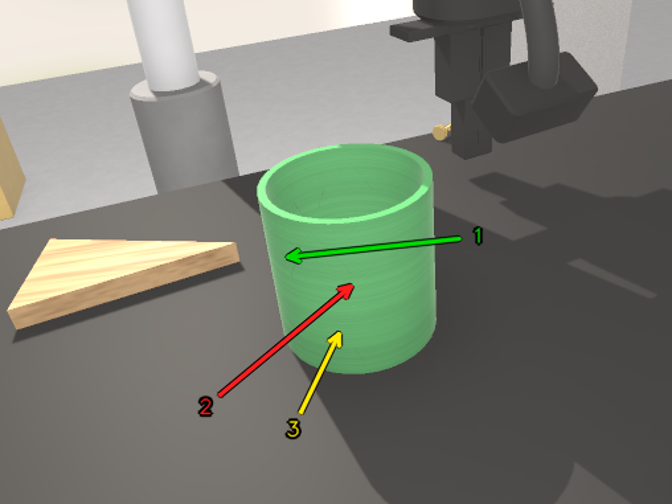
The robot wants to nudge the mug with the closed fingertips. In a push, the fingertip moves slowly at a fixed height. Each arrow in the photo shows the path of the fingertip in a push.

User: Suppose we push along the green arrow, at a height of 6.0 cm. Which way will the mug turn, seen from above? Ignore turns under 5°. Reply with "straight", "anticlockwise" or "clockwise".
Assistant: clockwise
